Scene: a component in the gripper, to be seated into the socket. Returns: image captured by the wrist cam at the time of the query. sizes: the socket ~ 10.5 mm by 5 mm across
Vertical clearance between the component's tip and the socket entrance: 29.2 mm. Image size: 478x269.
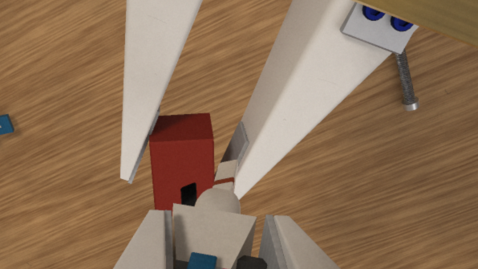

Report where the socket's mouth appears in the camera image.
x=188, y=196

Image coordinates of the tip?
x=226, y=175

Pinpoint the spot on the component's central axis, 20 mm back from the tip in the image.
x=217, y=217

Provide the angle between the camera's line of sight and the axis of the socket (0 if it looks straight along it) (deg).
35

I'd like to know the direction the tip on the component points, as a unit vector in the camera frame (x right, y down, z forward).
[0.23, -0.43, 0.87]

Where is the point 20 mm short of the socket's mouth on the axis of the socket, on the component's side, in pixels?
x=191, y=236

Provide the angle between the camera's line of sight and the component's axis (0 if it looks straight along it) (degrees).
28

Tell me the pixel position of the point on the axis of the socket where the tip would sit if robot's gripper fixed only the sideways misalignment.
x=193, y=258

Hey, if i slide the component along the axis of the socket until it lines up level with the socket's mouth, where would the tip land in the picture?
x=217, y=121

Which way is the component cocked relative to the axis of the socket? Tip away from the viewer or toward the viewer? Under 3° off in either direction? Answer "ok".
Away

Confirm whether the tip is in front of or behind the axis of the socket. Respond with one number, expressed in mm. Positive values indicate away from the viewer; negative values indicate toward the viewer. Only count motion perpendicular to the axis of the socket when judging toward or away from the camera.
-25.4

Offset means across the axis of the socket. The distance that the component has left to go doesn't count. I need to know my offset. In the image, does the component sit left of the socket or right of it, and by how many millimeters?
Right of it, 11.1 mm

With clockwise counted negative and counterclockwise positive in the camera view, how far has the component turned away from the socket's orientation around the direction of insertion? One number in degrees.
-7°

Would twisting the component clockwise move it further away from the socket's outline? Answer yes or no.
Yes

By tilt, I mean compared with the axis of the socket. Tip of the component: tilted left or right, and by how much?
Right by 11°

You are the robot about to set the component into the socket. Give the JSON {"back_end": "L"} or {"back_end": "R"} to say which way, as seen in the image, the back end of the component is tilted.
{"back_end": "L"}

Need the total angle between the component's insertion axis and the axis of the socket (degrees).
13
